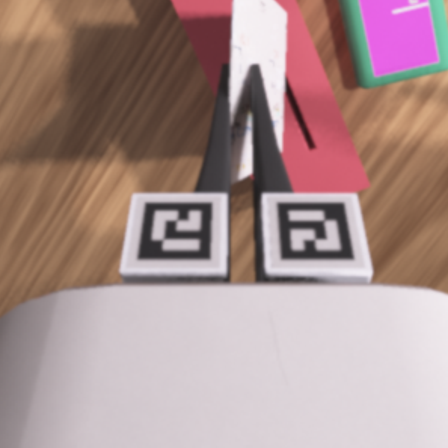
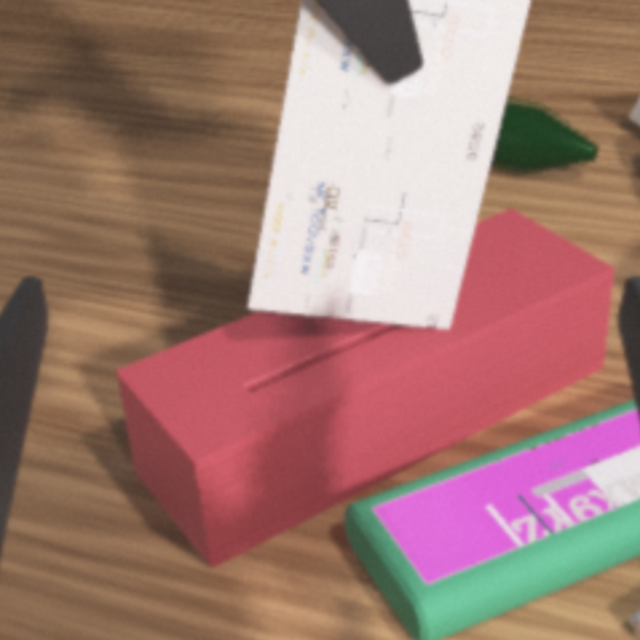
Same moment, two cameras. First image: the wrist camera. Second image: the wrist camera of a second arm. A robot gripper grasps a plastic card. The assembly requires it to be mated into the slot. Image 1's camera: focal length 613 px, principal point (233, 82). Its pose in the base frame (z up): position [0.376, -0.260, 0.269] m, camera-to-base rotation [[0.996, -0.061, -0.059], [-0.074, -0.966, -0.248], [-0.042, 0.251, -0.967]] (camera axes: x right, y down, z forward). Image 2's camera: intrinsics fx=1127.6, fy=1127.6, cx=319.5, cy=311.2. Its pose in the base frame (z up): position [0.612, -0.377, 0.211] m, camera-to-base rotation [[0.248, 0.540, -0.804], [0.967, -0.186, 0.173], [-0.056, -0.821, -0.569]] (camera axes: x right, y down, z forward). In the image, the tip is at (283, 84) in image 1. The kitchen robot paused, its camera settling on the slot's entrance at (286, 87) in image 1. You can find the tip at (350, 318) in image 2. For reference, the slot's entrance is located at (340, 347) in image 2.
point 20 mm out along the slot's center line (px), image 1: (288, 102)
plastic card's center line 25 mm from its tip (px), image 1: (272, 82)
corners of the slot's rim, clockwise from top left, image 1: (255, 23), (262, 20), (316, 148), (308, 151)
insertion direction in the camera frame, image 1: [0.04, -0.25, 0.97]
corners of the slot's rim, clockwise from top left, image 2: (244, 385), (422, 307), (429, 312), (250, 391)
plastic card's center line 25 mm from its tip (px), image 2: (369, 227)
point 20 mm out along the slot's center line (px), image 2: (336, 283)
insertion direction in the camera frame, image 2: [0.06, 0.82, 0.57]
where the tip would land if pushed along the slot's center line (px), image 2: (351, 342)
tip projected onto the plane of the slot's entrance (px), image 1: (282, 79)
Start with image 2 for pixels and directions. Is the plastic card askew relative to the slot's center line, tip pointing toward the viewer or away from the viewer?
toward
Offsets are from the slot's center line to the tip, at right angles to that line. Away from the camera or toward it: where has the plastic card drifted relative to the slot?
Away from it
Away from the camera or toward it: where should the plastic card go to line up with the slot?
Toward it
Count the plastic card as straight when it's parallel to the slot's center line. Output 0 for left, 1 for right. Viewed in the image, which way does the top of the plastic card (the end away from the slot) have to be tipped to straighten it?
0
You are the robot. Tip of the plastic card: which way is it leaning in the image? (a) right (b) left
b
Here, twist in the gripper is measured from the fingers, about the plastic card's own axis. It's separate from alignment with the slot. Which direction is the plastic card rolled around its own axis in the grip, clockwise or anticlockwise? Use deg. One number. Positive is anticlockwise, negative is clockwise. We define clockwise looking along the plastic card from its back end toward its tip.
-2
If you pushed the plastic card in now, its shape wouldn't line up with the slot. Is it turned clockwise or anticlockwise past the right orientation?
It's turned clockwise past it.
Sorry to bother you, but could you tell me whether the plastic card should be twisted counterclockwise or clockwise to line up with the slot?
Counterclockwise
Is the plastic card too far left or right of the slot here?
right
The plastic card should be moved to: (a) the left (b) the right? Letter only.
a
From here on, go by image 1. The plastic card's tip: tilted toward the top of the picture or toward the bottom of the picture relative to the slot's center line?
down
